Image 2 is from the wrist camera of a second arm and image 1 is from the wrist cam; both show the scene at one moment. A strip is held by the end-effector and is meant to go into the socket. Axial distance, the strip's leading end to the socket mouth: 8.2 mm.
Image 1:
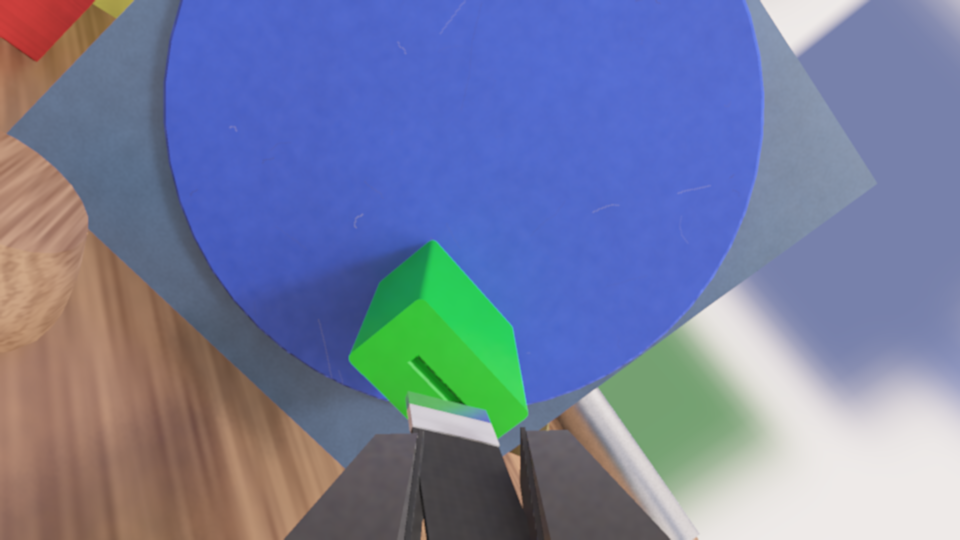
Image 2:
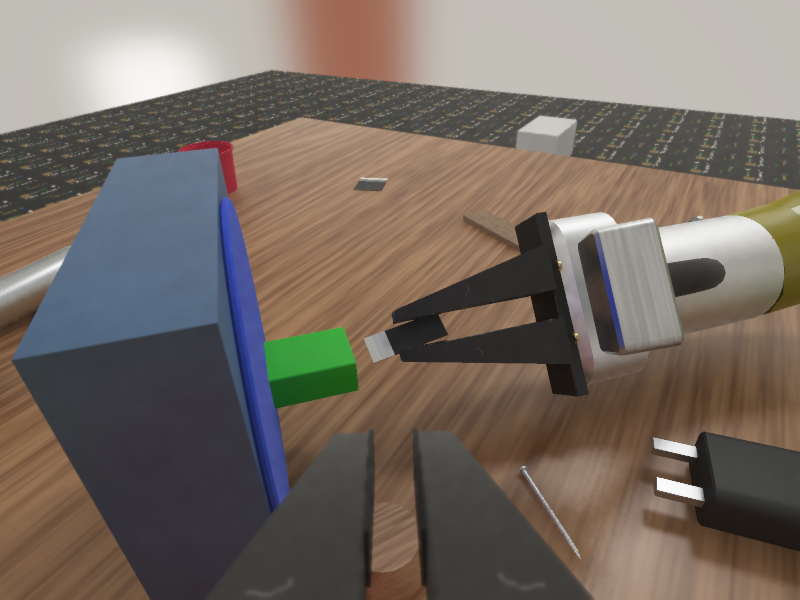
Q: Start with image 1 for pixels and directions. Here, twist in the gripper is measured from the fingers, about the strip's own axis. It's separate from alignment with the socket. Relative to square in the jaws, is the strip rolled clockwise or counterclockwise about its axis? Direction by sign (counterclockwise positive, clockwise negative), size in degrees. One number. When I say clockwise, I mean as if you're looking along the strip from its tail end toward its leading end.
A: -20.6

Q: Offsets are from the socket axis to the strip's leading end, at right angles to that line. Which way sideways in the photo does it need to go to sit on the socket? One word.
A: left

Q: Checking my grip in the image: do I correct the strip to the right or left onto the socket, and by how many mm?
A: Left, 1.1 mm

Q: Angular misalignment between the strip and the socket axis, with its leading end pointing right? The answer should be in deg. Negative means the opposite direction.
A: -8.8

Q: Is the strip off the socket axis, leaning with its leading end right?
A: no

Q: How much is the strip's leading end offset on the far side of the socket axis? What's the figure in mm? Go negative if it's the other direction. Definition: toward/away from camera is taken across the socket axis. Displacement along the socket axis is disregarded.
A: -1.5

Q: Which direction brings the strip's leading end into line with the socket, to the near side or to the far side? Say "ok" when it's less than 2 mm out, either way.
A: ok

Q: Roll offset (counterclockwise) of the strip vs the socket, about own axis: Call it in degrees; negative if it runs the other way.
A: 29.9

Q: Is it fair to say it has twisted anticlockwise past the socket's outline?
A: Yes

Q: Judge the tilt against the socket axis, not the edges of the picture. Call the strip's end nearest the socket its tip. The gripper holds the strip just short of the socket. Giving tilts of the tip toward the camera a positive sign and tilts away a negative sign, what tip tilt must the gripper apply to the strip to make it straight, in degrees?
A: +3.1°

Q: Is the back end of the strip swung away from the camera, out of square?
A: No

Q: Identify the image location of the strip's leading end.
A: (446, 404)

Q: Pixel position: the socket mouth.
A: (440, 386)

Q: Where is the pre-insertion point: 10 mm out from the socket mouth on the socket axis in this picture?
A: (437, 419)

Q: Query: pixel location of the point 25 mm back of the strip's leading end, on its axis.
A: (474, 509)

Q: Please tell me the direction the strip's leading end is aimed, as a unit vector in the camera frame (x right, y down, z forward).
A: [-0.18, -0.26, 0.95]

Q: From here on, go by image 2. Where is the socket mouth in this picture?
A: (350, 357)

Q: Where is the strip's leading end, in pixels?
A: (368, 351)

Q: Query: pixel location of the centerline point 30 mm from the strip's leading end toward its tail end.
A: (430, 327)

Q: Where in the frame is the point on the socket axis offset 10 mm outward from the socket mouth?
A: (372, 353)

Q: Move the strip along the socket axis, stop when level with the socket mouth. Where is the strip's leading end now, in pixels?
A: (350, 354)

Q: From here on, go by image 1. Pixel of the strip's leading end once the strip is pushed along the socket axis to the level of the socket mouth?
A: (447, 378)
